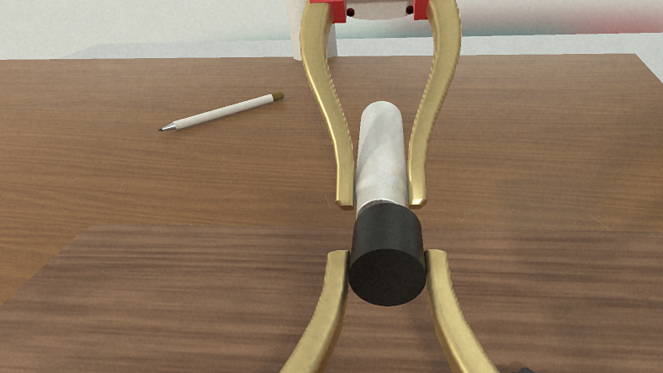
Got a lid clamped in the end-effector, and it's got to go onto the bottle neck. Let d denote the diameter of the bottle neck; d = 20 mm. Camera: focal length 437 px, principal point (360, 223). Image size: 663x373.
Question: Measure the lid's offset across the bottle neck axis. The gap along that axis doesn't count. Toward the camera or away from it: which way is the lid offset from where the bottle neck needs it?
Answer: Toward
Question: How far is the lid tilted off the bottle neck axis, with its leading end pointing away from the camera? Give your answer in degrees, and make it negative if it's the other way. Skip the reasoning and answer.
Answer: 2
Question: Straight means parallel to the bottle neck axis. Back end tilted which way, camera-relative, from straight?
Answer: Toward the camera.
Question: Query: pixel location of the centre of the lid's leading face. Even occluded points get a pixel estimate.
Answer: (387, 230)
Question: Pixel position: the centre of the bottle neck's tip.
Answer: (381, 219)
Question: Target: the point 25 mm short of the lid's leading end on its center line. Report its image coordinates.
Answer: (387, 277)
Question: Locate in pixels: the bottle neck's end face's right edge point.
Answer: (406, 219)
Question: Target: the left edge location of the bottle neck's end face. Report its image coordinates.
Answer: (355, 219)
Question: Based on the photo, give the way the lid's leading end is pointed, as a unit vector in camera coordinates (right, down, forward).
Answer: [0.05, -0.58, 0.81]
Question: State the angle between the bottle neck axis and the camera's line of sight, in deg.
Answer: 38°
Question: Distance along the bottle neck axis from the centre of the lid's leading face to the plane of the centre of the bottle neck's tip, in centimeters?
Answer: 1.2 cm
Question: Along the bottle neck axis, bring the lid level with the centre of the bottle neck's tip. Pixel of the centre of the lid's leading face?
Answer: (387, 211)
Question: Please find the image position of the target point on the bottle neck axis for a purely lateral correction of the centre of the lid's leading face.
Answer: (380, 239)
